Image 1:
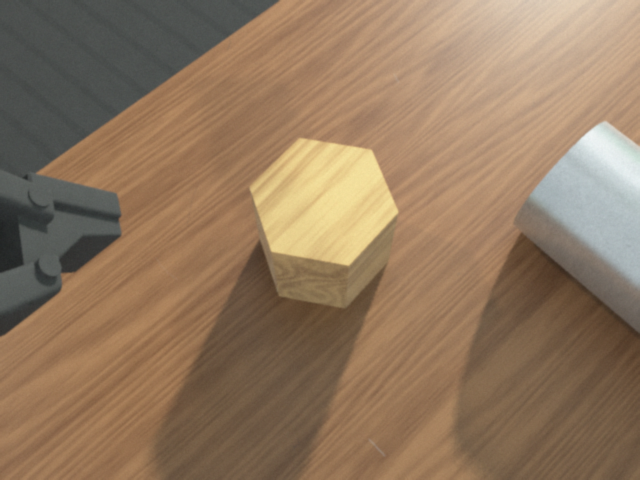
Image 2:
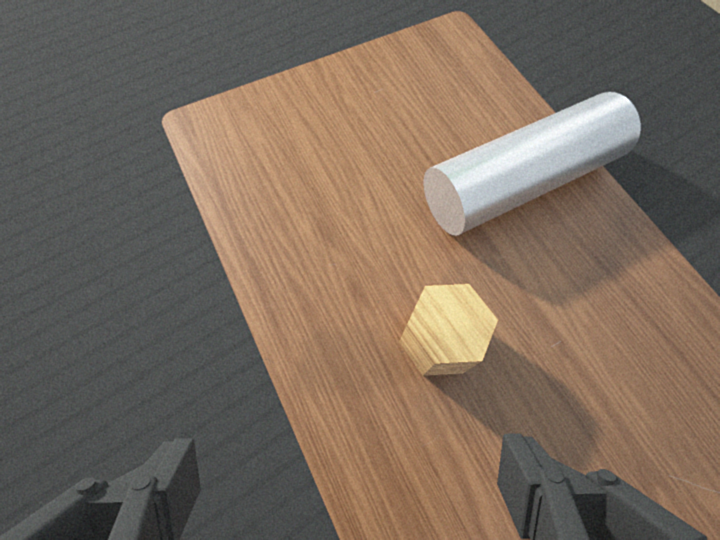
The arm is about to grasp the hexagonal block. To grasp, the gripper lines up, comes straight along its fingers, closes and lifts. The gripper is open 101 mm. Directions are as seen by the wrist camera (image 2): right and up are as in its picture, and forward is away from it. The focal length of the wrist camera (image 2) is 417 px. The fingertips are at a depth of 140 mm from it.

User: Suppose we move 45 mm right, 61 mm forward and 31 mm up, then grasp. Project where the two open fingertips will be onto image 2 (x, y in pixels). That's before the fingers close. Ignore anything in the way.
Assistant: [342, 340] and [551, 338]

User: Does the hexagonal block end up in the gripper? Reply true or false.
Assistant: true
